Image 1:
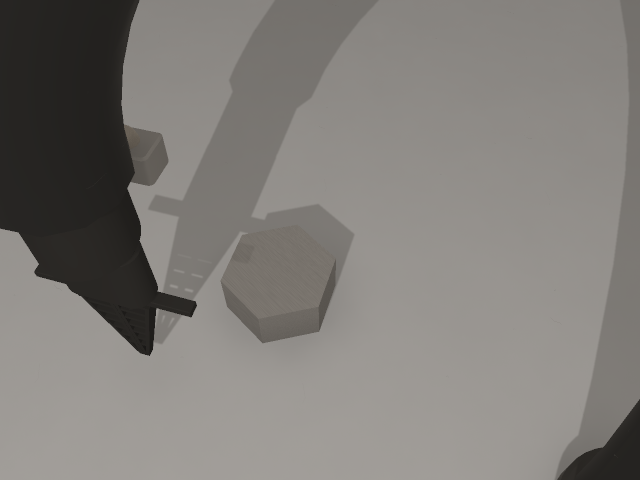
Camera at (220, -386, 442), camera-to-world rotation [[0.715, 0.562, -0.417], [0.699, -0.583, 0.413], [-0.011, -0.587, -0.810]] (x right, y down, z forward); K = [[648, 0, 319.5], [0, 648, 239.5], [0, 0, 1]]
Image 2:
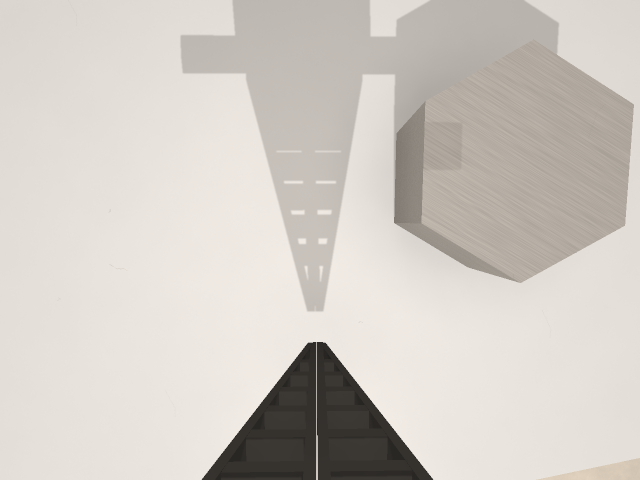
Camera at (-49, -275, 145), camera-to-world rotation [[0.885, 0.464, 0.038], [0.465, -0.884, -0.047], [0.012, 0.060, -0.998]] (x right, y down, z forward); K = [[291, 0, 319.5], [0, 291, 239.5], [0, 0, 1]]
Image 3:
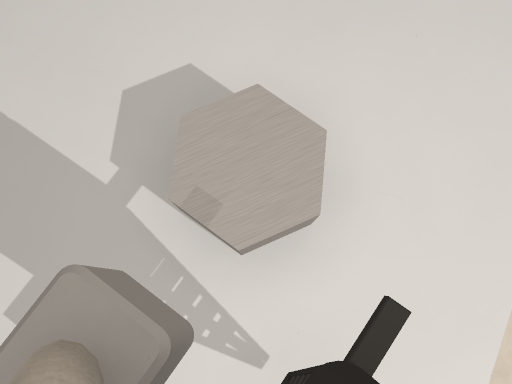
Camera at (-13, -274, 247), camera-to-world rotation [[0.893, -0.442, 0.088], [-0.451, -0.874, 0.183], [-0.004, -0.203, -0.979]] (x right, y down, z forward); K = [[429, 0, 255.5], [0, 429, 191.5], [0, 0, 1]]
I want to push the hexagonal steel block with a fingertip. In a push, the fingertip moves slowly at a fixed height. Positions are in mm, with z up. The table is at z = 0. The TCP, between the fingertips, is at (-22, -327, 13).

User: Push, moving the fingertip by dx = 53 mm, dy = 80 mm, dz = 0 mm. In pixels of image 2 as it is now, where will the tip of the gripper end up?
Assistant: (500, 248)

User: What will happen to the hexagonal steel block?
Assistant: It slides, and turns counterclockwise by about 25° (seen from above).
